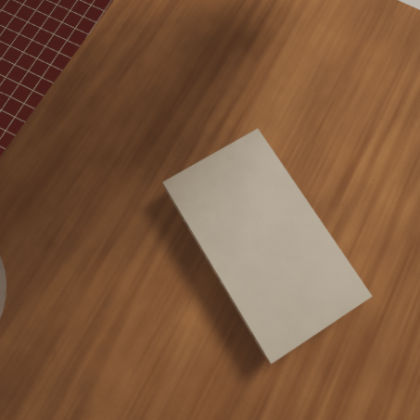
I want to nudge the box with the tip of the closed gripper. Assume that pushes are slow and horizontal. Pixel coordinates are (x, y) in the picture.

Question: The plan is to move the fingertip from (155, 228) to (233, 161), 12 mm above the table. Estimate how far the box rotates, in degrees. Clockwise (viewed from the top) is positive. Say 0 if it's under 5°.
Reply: 40
